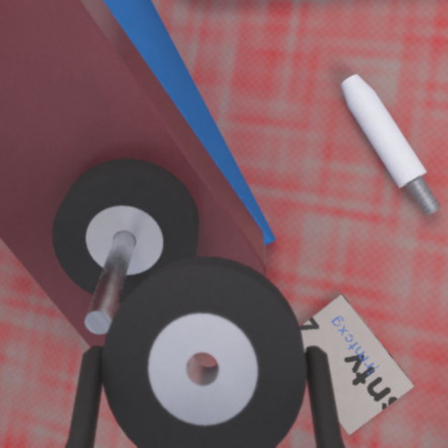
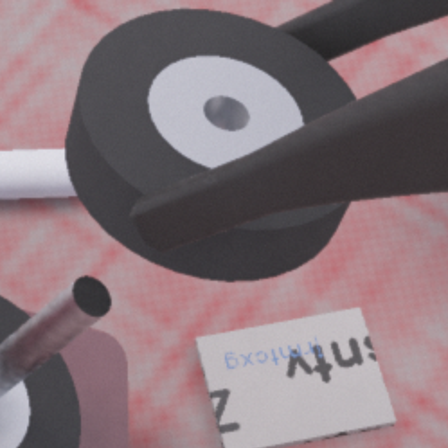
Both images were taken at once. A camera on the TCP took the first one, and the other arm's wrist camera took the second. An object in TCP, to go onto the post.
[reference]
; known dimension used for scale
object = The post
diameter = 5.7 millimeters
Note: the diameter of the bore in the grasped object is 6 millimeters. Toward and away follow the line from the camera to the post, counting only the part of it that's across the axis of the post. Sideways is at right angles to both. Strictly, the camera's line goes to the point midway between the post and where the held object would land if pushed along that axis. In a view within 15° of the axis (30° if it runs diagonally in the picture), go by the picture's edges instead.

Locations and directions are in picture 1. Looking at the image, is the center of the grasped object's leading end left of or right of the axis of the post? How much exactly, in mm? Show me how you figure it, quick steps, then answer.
Leading end at (208, 351), post at (98, 322)
Gap along the axis ≈ 6.9 mm
Pushed straight on, it lands at (209, 329)
Its miss has a component of 110.6 px right
Scale that way ≈ 4.8 px/mm
Offset = 110.6 / 4.8 = 23.0 mm
=> Right, 23.0 mm
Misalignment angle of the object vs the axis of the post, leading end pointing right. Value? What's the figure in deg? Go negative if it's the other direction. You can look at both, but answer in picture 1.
7
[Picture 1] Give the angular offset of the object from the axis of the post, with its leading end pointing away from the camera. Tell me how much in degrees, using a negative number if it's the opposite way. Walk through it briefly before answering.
Leading end at (208, 351)
10 mm back along its center line: (203, 367)
If it were straight, that would be at (206, 387)
The difference has a component of 15.7 px toward the camera
At about 4.47 px/mm, that's 15.7 / 4.47 = 3.5 mm
Its tail end leans asin(3.5 / 10) = 20° that way, so its leading end points away from the camera
=> 20
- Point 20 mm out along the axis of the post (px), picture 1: (76, 390)
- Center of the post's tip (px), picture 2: (92, 296)
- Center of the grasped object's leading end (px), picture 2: (204, 172)
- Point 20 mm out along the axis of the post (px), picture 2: (183, 221)
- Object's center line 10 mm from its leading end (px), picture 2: (225, 117)
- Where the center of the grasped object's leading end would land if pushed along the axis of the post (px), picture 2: (175, 197)
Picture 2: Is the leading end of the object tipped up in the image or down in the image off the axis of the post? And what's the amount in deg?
Down, 21°
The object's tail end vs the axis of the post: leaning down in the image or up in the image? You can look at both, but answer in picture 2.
Up
